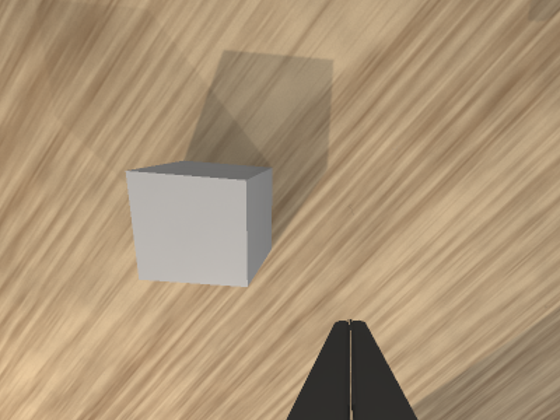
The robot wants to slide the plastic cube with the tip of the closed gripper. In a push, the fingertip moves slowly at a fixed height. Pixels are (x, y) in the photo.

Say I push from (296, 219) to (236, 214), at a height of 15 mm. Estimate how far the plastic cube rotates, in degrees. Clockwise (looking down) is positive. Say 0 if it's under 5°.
0

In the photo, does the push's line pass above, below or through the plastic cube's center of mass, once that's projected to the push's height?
Through it

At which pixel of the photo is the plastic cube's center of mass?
(212, 217)

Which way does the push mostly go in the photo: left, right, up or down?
left
